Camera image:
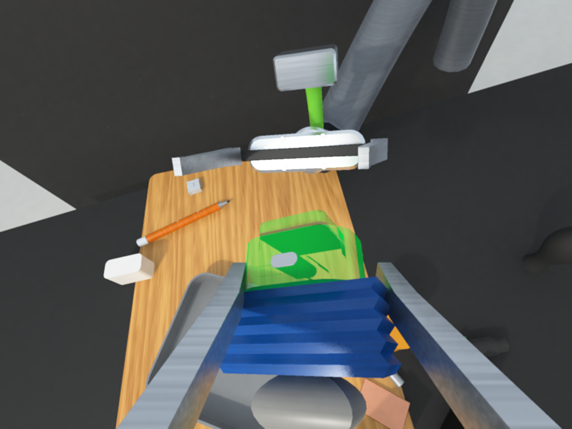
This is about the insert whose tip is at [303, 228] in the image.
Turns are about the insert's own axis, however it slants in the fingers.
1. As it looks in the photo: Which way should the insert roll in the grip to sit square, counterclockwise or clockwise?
Clockwise
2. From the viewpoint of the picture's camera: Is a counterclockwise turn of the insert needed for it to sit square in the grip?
No
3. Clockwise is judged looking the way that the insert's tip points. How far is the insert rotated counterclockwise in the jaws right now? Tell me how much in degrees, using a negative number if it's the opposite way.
+27
